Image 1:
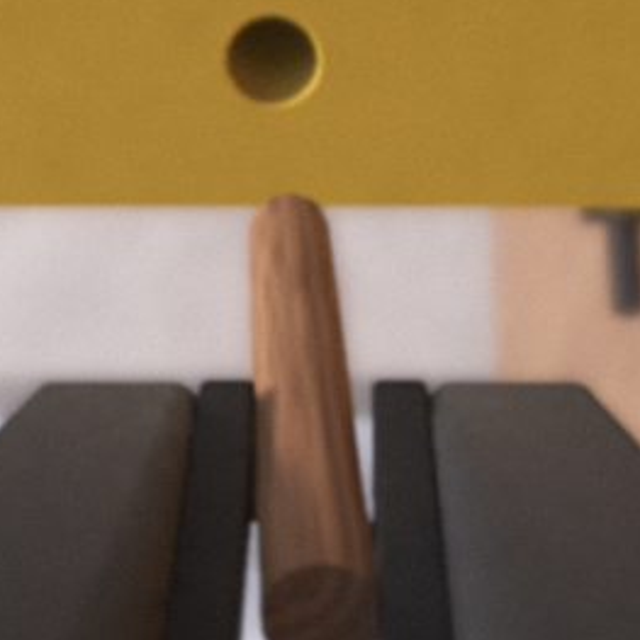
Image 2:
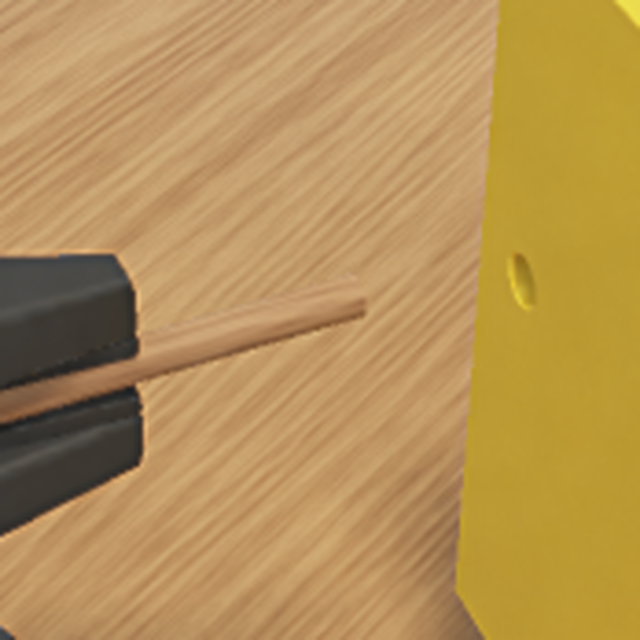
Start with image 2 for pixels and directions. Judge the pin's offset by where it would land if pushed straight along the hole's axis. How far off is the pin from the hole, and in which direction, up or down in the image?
2.5 mm up

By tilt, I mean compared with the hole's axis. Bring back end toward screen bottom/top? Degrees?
Toward screen top, 2.2°

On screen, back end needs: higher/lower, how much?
Higher, 2.2°

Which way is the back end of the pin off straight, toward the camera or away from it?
Away from the camera, by 1.7°.

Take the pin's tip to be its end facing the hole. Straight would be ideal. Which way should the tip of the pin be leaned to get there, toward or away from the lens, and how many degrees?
Away from the lens, 1.7°

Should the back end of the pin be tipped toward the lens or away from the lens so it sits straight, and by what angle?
Toward the lens, 1.7°

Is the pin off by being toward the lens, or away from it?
Away from the lens, 4.6 mm.
